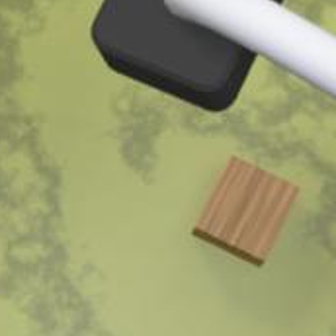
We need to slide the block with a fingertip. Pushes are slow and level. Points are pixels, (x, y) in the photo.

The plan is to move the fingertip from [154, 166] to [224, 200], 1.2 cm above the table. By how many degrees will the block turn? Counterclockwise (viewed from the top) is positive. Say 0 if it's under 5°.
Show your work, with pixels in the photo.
In the photo, it goes mostly right.
The center of mass is at [245, 211].
The push's line passes through the center of mass.
Pushing right, through the center of mass, slides it with almost no turn.
Answer: 0
